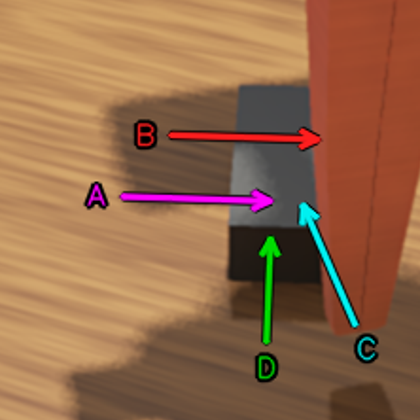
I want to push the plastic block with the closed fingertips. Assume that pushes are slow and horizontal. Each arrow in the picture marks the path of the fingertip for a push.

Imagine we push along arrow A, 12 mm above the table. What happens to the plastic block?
It slides, and turns counterclockwise by about 25° (seen from above).

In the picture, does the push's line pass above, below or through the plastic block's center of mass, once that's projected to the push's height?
Below it

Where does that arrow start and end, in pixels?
From [123, 196] to [269, 201]
